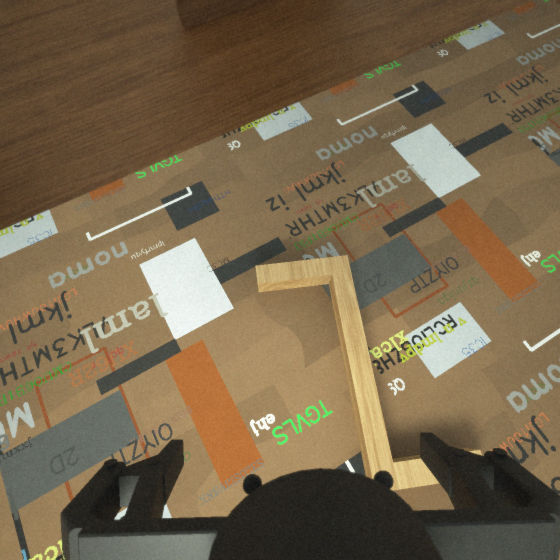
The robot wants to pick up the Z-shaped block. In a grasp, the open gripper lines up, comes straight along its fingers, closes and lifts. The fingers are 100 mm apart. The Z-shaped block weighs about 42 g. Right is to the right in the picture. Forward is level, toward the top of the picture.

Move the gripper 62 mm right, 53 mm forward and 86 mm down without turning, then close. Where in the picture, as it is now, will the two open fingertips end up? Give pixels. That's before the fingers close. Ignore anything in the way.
(310, 359) and (452, 355)

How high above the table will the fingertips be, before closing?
7 mm

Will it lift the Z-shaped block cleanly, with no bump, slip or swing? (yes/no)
yes
